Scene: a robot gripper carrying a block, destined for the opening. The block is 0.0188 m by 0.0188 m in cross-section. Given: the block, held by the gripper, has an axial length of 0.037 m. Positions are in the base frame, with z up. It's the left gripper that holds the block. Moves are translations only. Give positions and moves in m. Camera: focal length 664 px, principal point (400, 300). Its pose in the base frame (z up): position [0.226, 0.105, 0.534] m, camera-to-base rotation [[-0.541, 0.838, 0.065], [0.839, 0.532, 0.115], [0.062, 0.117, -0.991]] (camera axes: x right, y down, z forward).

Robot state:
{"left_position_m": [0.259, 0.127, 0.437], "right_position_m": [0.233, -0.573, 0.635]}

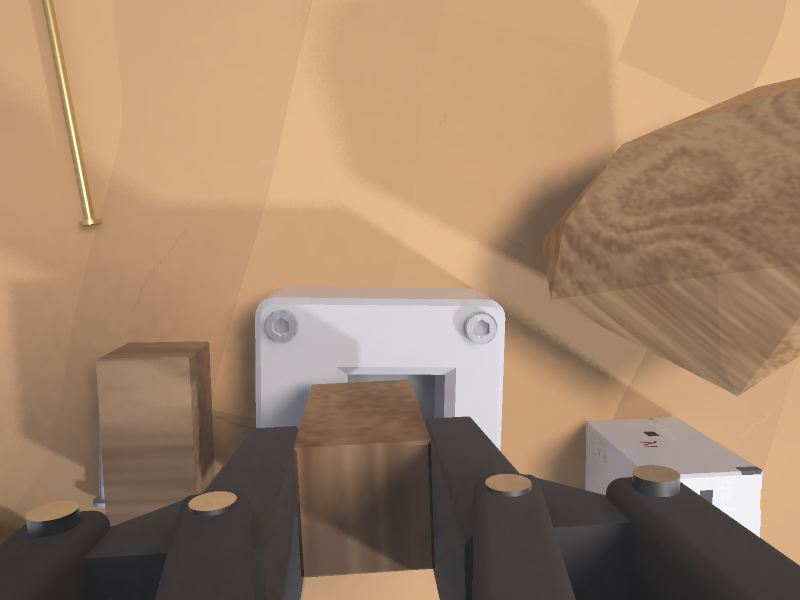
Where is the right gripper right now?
[0.233, -0.573, 0.635]

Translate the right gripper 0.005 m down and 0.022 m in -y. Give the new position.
[0.233, -0.595, 0.630]

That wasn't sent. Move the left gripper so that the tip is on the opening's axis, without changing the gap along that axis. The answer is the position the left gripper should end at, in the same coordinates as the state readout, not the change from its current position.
[0.257, 0.133, 0.437]
